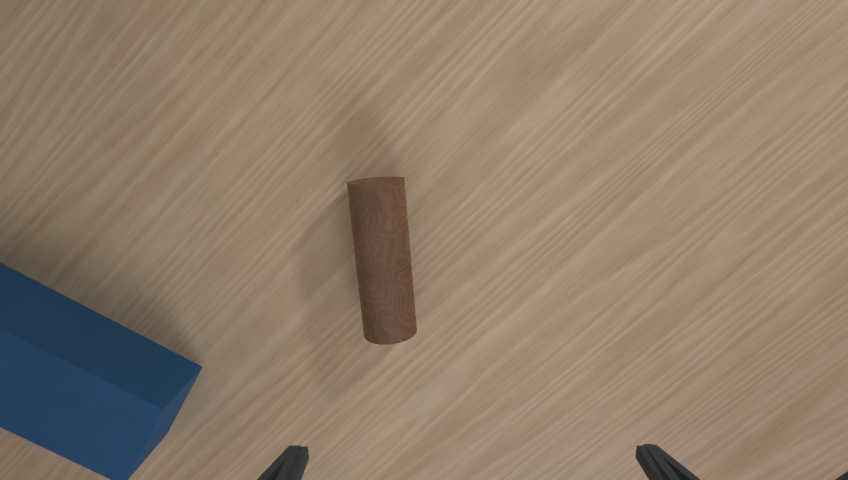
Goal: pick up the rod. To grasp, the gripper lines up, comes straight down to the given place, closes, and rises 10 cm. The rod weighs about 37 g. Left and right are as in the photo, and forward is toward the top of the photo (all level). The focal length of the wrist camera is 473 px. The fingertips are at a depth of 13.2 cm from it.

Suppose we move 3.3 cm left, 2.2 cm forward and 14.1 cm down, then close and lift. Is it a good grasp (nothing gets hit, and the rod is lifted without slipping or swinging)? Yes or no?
Yes
